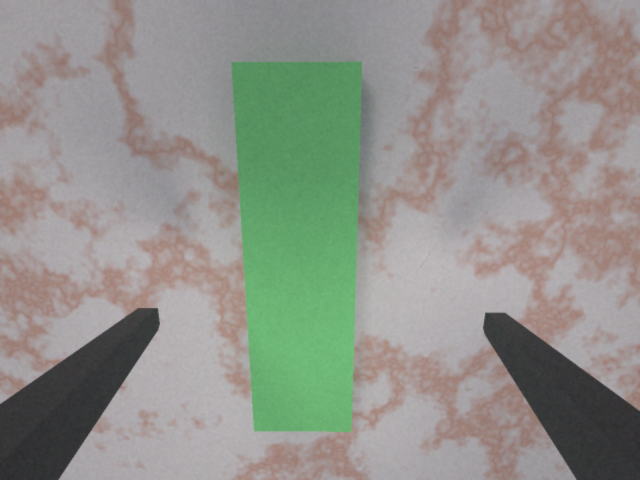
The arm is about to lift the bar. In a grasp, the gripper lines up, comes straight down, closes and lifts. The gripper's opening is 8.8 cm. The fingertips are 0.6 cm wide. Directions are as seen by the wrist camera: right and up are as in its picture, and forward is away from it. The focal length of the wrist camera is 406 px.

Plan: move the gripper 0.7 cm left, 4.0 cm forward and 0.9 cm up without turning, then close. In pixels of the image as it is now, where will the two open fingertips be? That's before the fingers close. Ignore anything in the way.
(184, 271) and (421, 274)

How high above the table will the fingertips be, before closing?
0.6 cm

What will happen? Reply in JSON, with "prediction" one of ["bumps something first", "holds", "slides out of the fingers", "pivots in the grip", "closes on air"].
{"prediction": "holds"}

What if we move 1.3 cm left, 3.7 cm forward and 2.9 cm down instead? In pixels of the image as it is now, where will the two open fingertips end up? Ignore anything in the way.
(164, 376) and (407, 379)

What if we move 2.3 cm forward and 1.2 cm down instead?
(186, 339) and (455, 342)
